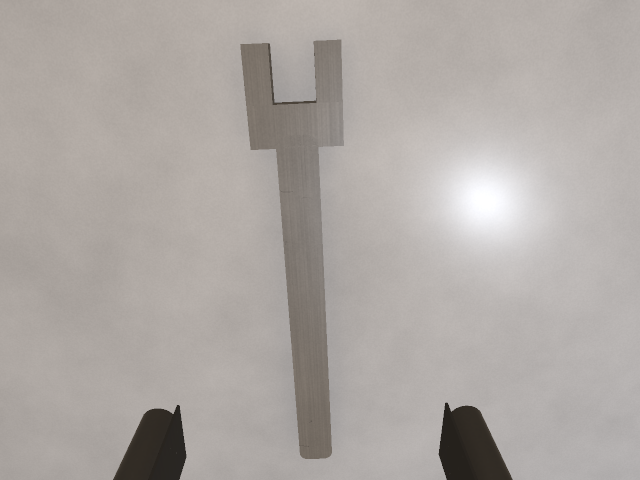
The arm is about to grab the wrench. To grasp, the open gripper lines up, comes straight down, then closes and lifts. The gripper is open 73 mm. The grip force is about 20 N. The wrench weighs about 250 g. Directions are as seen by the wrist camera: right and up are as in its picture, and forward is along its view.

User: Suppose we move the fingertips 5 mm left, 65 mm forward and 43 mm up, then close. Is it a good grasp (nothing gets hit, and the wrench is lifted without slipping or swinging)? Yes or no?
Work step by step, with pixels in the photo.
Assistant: Open fingertips: (216, 265) and (389, 265)
Their height above the table: 5 mm
Way in: clear.
The fingers overlap it by 5 mm from their tips.
Width at the pads: 15 mm
Once gripped, the pads press on it head-on.
Weight: about 250 g
Center of mass: (304, 264), 1 mm horizontally from the middle of where it's gripped
The pads can hold that.
Answer: Yes

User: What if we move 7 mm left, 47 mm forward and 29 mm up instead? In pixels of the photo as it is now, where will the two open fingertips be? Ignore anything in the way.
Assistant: (201, 303) and (391, 302)

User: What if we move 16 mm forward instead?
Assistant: (198, 410) and (428, 408)
